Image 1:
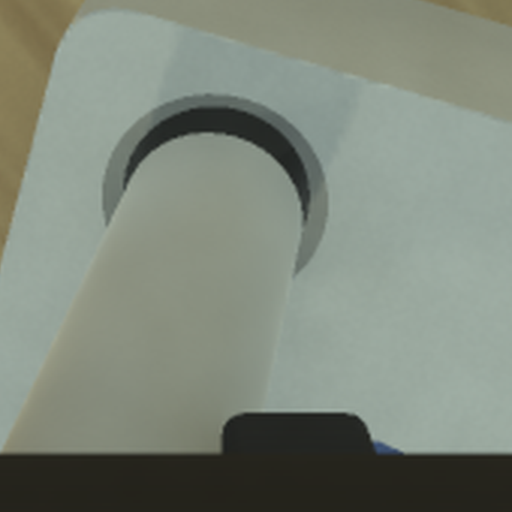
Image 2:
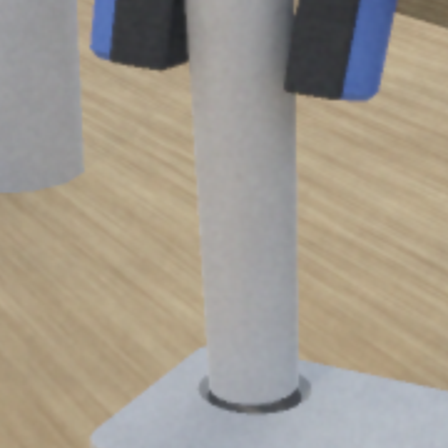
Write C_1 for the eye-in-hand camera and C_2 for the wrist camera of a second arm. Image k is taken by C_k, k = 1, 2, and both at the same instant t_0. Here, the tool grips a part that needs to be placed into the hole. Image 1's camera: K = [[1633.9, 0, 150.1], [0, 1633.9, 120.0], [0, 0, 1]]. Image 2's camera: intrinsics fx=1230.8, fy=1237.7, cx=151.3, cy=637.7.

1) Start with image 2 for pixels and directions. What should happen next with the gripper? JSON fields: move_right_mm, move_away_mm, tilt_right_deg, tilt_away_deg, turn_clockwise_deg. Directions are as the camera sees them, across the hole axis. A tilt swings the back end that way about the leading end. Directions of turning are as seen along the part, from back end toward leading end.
{"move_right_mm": 0.2, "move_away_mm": 1.0, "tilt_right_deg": 4, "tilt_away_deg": 2, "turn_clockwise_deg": 0}
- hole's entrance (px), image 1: (214, 202)
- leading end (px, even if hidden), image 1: (213, 213)
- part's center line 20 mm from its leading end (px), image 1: (185, 297)
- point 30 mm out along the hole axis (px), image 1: (188, 322)
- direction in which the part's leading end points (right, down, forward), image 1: [0.17, -0.35, 0.92]
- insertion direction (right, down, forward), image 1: [0.11, -0.31, 0.94]
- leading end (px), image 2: (254, 386)
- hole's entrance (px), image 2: (254, 388)
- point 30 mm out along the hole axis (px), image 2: (259, 249)
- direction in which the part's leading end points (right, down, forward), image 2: [0.08, 0.78, 0.62]
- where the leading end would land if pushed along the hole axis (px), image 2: (254, 390)
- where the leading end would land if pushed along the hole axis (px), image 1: (214, 210)

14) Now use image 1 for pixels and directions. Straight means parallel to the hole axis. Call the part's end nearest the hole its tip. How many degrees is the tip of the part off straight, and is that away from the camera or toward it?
3°, toward the camera

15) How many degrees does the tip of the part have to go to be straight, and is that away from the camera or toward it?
3°, away from the camera
